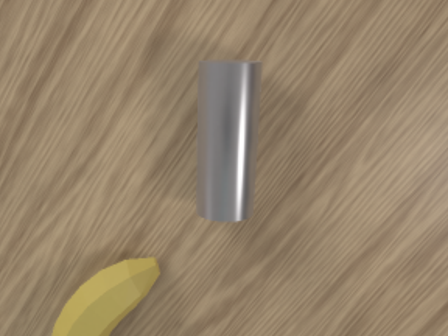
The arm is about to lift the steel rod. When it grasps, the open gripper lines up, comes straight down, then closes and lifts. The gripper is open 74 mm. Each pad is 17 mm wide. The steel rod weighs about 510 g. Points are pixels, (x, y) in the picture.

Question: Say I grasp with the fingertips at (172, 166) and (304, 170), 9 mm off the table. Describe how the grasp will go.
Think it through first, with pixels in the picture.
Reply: Way in: clear.
The fingers overlap it by 23 mm from their tips.
Width at the pads: 33 mm
Once gripped, the pads press on it about 5° from head-on.
Weight: about 510 g
Center of mass: (227, 140), 17 mm horizontally from the middle of where it's gripped
The pads can hold that.
Answer: It's held firmly, and lifts cleanly.
